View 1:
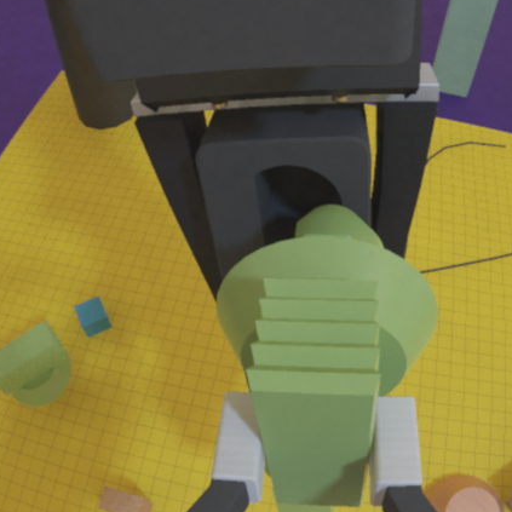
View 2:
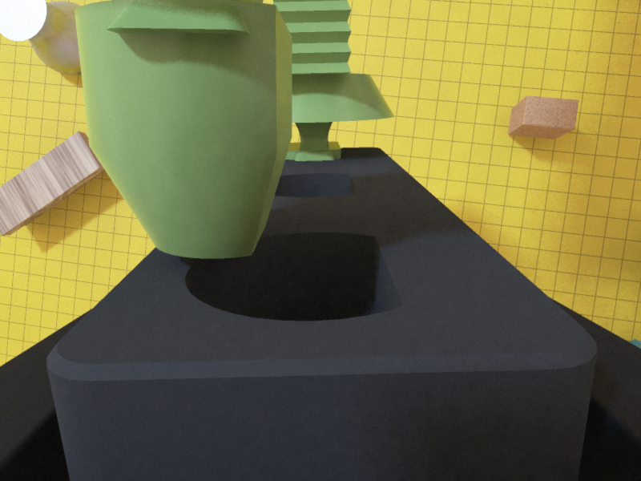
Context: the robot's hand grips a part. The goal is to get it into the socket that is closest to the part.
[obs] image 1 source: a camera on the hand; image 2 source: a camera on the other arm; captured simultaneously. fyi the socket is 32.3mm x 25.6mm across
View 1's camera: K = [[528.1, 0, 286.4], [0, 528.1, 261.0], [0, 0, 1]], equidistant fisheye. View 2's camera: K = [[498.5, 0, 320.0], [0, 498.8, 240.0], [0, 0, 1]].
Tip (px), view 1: x=332, y=228
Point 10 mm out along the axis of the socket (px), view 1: x=288, y=230

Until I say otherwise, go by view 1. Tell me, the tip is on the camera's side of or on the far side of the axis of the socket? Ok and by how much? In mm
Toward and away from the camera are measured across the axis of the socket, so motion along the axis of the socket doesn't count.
Far side, 4.2 mm

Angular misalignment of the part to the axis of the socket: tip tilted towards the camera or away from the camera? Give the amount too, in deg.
Towards, 1.1°
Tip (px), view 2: x=222, y=238
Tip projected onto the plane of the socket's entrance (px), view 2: x=223, y=255
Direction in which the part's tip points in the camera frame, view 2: [-0.01, 0.96, 0.27]
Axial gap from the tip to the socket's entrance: 2.4 mm
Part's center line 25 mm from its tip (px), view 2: x=214, y=46
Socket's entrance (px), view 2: x=313, y=266
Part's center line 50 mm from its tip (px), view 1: x=323, y=361
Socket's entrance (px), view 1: x=290, y=210
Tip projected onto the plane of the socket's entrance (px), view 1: x=332, y=223

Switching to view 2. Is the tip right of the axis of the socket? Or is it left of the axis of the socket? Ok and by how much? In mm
Left, 11.9 mm

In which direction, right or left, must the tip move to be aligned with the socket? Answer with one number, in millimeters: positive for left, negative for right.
-11.9

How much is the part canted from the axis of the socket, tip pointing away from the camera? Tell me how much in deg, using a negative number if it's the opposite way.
-0.7
